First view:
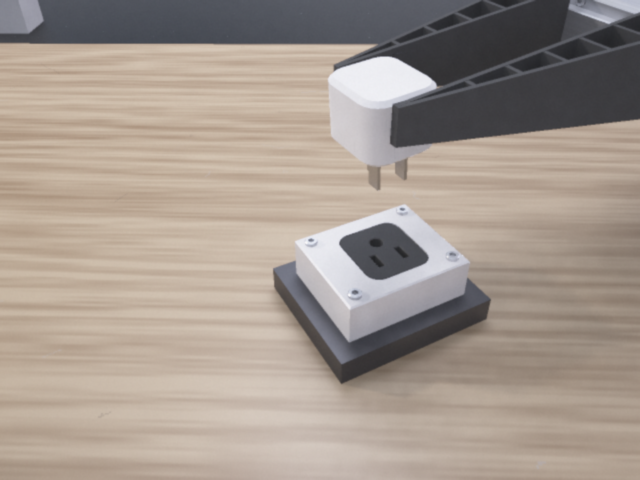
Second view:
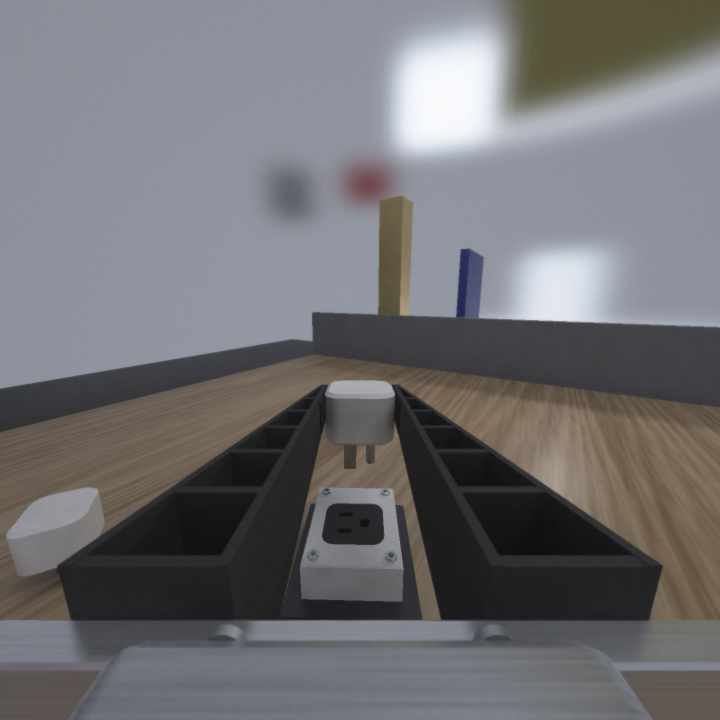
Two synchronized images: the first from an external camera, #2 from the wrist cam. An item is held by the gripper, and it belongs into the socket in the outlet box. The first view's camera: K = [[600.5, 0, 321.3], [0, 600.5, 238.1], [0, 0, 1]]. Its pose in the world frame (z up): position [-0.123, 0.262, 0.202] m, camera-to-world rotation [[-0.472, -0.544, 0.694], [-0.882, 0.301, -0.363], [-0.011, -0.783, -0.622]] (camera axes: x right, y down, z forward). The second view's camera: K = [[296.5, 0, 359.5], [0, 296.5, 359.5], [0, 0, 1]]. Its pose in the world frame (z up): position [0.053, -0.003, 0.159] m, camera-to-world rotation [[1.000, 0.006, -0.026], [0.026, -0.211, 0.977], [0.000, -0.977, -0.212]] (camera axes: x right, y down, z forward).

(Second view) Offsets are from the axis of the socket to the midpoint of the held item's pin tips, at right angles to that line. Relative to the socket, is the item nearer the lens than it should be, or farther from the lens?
Farther

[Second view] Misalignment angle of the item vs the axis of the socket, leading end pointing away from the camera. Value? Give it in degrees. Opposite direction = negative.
-3

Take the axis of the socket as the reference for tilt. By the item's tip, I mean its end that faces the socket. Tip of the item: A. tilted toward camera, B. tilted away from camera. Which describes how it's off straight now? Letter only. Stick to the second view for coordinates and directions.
A

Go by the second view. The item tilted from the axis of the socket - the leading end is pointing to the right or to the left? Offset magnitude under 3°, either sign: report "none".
none

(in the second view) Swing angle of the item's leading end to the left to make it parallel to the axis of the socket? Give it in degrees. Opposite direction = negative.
0
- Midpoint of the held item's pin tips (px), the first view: (380, 176)
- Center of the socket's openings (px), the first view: (383, 249)
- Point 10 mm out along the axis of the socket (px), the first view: (384, 231)
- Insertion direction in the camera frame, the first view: [0.01, 0.78, 0.62]
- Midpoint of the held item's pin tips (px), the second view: (359, 462)
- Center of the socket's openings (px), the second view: (353, 522)
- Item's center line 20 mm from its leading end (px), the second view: (359, 427)
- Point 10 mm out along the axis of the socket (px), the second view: (353, 506)
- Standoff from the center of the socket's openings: 36.9 mm
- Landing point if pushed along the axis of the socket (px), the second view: (359, 520)
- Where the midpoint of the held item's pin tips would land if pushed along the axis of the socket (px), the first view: (376, 246)
